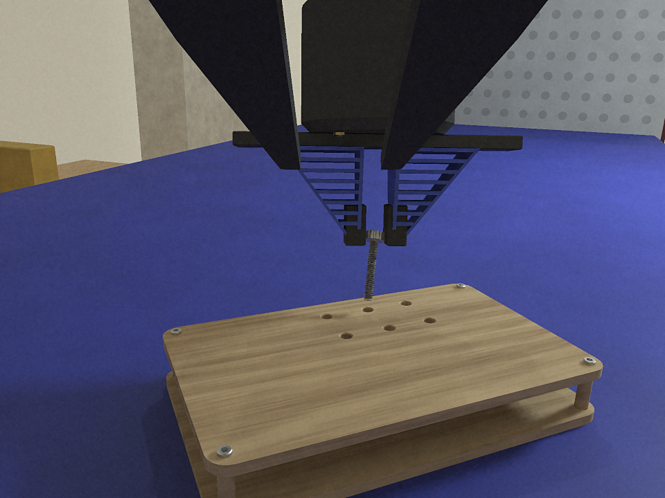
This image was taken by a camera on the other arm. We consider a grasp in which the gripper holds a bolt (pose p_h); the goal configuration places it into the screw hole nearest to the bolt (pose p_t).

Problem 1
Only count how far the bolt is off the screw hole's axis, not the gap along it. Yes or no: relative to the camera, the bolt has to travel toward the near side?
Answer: No
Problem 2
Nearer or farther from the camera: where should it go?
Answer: farther
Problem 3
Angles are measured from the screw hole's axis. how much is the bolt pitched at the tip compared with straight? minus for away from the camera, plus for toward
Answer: +31°
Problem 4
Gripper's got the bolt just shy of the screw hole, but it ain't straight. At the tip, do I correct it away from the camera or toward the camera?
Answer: Away
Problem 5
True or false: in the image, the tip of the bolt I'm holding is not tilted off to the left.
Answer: False
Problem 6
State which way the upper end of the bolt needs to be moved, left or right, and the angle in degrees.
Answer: Left, 3 degrees
